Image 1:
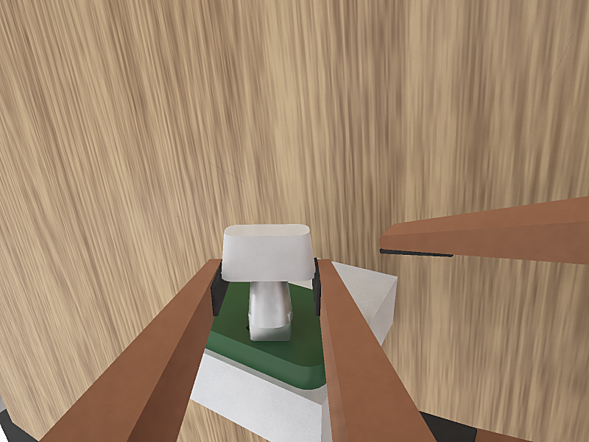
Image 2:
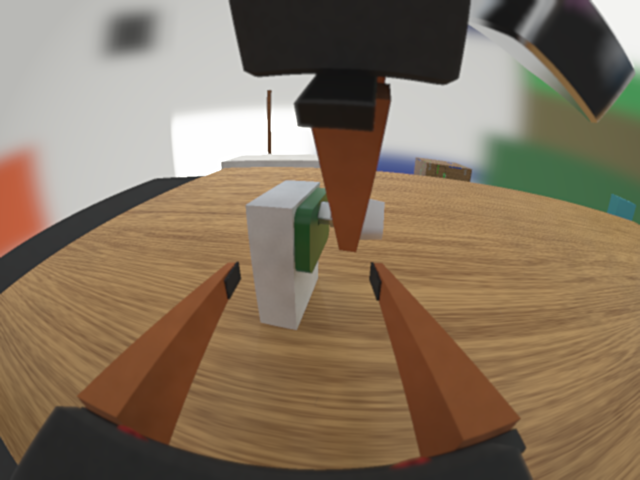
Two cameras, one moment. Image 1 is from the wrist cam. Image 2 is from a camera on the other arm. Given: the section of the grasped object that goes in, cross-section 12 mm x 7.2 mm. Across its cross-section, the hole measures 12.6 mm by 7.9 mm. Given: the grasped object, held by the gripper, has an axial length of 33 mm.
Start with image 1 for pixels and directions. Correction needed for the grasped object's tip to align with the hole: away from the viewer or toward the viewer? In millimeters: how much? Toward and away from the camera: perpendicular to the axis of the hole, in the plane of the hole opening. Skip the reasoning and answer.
away, 3.5 mm
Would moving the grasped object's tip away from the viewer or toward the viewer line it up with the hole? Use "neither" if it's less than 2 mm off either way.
away
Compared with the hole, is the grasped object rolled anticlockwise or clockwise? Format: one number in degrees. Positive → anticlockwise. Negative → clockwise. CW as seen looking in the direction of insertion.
29
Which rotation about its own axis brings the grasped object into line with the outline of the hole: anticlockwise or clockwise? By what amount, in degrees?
clockwise, 29°
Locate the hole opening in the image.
[268, 327]
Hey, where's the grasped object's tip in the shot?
[271, 333]
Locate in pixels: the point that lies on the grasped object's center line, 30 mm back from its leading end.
[267, 241]
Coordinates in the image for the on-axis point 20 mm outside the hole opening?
[266, 270]
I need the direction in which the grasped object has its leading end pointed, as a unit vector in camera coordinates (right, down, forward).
[0.01, 0.93, 0.37]
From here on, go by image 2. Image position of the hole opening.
[320, 216]
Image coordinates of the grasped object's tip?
[320, 214]
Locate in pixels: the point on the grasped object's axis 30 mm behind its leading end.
[376, 219]
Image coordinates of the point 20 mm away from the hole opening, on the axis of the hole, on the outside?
[356, 220]
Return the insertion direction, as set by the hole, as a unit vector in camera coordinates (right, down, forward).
[-0.98, -0.11, 0.18]
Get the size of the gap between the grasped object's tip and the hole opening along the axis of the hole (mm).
0.6 mm
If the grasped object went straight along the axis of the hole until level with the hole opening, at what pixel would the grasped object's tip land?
[319, 213]
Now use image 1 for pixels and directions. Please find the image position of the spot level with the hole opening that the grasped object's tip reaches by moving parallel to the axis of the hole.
[271, 334]
